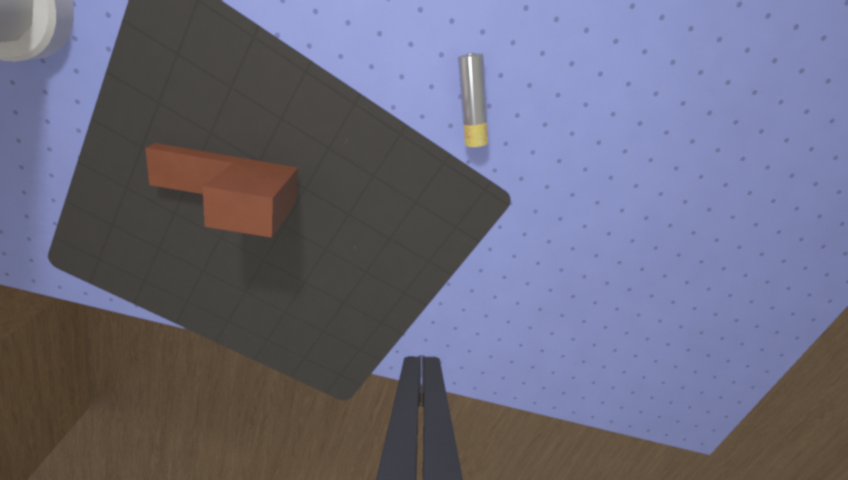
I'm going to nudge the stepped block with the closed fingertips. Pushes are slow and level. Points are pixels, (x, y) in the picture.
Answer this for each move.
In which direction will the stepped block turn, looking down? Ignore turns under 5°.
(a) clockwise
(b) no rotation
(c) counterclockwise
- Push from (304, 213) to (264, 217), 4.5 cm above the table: a
